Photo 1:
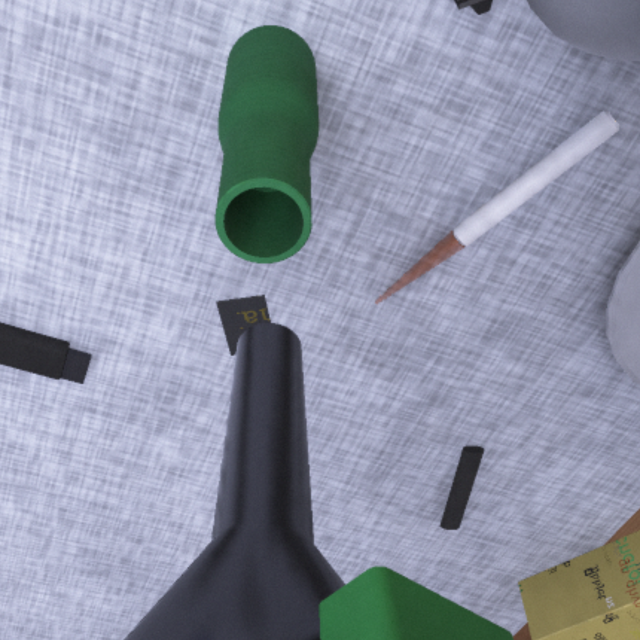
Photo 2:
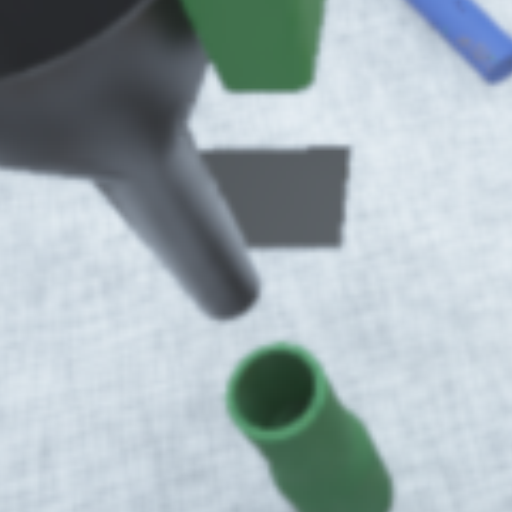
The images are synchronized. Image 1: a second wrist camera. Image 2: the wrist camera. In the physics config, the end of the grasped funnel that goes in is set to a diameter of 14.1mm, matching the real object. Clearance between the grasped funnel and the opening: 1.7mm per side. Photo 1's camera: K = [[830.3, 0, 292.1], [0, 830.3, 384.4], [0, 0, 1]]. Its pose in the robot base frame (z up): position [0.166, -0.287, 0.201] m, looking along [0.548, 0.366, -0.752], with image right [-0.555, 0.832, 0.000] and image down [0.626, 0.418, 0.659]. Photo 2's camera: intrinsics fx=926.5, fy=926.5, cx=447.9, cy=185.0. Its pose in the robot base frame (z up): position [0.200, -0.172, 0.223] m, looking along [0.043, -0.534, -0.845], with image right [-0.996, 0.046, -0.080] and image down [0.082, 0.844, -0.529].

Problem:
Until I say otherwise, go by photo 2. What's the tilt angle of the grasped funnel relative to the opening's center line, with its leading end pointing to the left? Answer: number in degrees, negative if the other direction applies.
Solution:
0

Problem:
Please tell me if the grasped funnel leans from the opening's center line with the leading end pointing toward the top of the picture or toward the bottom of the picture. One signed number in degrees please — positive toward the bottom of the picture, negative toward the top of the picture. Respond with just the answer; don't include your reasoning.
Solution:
0

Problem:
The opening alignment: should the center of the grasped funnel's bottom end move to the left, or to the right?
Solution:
left

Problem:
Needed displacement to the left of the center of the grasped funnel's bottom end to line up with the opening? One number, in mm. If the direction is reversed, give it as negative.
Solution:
3.7

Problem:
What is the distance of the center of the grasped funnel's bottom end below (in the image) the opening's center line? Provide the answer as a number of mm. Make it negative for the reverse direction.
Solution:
0.1

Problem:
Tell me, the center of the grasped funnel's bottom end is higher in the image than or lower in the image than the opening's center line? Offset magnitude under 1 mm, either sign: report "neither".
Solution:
neither
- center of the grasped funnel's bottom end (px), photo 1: x=269, y=348
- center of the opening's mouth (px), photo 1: x=263, y=223
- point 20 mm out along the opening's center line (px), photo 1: x=260, y=274
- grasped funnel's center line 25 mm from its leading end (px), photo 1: x=265, y=451
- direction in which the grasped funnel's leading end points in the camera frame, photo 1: [0.00, -0.66, 0.75]
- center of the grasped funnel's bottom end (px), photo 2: x=228, y=289
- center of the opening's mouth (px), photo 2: x=275, y=389
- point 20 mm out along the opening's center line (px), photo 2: x=250, y=353
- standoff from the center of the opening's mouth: 47.7 mm
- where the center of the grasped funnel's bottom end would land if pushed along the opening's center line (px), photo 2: x=292, y=389
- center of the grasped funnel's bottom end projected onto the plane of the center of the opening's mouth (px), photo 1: x=273, y=211

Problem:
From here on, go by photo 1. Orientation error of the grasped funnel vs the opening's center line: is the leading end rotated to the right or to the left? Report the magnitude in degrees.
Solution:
0 degrees

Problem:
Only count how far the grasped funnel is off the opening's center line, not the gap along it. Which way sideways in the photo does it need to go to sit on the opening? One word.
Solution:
left

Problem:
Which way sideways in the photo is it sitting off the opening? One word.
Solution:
right
